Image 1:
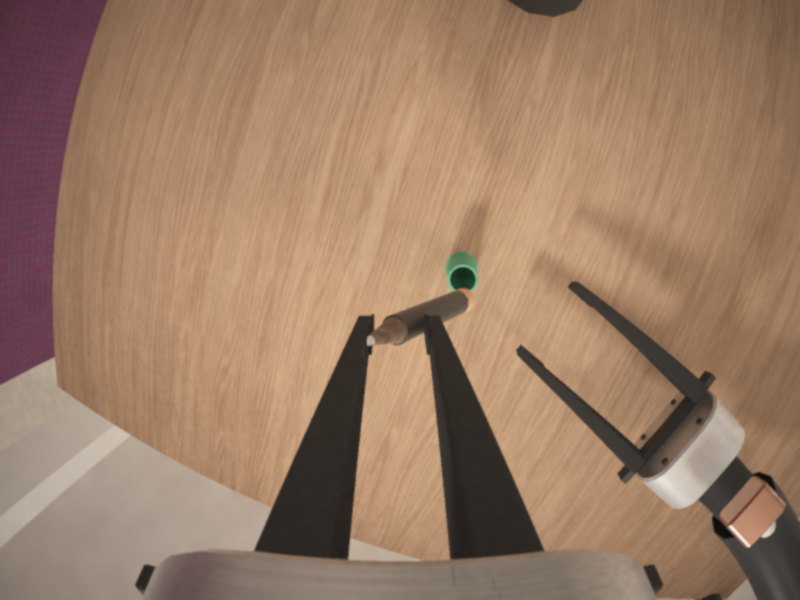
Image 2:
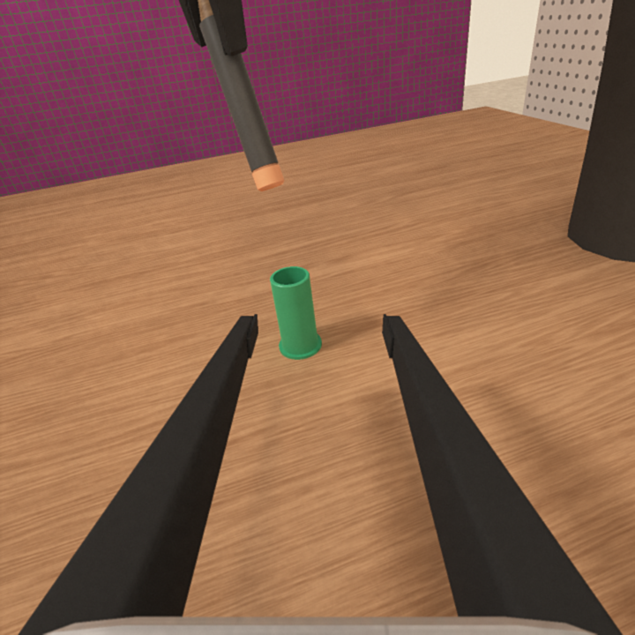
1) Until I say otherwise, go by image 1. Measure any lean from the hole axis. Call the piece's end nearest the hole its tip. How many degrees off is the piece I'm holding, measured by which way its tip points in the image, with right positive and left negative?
25.0°
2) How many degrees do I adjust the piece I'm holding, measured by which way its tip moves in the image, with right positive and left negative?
-25.0°
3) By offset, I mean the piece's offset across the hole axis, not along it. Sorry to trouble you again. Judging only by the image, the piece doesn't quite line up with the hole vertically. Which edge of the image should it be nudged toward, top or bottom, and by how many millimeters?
Top, 1.7 mm
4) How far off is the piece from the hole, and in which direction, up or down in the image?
1.7 mm down
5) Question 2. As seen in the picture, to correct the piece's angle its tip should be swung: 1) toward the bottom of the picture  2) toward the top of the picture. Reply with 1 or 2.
2
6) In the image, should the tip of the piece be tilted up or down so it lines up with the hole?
up
